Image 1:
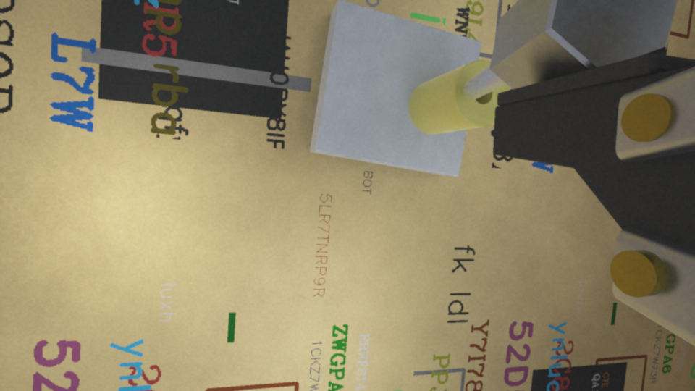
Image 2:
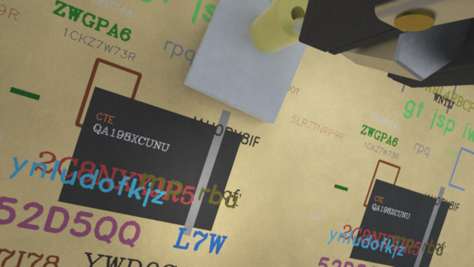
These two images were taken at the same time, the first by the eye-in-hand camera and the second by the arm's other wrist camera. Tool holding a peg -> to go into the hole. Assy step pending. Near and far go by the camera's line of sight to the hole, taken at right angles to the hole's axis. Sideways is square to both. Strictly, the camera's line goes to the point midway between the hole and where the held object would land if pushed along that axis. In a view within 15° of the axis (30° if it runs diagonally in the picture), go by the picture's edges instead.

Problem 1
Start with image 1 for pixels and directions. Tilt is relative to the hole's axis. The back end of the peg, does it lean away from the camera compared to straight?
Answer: No

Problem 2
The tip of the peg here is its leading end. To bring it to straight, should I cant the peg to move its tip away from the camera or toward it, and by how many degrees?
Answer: Tip toward the camera, 17.3°

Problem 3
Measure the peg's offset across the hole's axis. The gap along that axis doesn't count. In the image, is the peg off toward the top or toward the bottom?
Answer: Top

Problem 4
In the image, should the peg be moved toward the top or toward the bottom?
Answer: Bottom

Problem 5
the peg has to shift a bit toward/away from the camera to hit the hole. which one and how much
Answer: away, 5 mm
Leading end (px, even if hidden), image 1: x=473, y=89
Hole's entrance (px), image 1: x=483, y=93
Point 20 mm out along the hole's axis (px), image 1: x=535, y=78
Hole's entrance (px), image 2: x=298, y=14
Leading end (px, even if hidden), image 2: x=298, y=25
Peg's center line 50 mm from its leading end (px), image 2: x=398, y=32
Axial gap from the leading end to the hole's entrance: 3 mm
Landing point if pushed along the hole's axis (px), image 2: x=294, y=27
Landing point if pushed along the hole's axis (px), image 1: x=466, y=91
